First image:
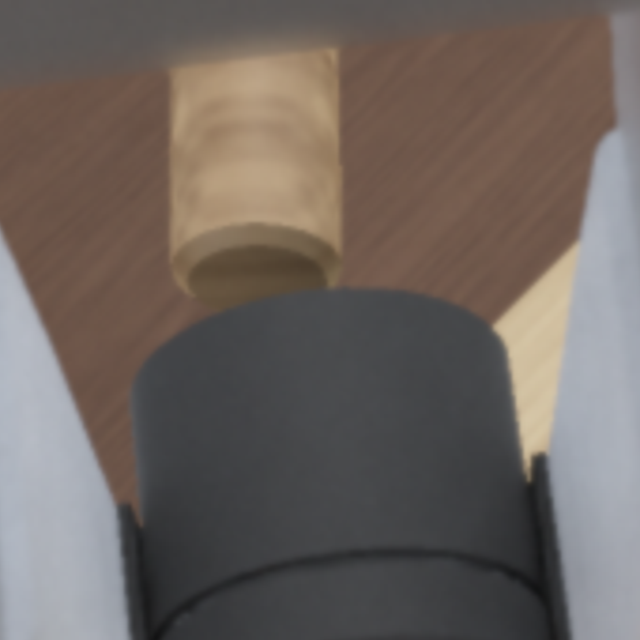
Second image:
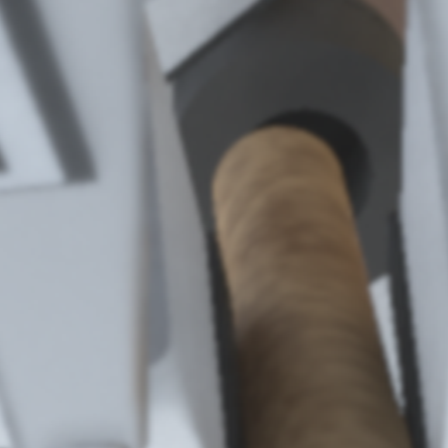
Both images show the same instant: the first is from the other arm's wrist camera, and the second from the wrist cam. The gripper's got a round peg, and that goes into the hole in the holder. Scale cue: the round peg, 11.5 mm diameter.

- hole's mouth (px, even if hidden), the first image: (320, 389)
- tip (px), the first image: (257, 282)
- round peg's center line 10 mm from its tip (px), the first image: (255, 152)
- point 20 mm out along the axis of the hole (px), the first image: (289, 131)
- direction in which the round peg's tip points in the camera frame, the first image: [0.02, 0.96, -0.27]
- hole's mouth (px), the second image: (303, 177)
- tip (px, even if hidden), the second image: (277, 184)
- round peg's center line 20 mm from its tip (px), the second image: (296, 284)
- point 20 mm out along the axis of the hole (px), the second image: (312, 255)
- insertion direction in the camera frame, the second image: [-0.03, -0.49, 0.87]
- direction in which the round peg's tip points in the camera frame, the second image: [-0.08, -0.55, 0.83]
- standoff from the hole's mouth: 8 mm
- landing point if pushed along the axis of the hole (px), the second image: (275, 154)
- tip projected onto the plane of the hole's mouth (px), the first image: (269, 390)

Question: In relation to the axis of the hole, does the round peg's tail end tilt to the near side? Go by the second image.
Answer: no

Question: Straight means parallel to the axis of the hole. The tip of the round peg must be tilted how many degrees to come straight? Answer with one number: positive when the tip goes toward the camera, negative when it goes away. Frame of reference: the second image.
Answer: -4.7°

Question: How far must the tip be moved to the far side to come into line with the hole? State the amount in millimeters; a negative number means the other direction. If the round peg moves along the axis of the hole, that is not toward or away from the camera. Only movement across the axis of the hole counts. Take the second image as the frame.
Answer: 2

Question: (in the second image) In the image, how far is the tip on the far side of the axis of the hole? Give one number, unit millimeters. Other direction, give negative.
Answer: -2

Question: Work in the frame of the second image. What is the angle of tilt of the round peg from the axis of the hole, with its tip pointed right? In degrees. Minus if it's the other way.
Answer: -2.4

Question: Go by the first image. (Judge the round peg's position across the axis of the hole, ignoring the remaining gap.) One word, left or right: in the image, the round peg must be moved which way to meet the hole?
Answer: right

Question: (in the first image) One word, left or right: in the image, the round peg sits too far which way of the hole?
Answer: left
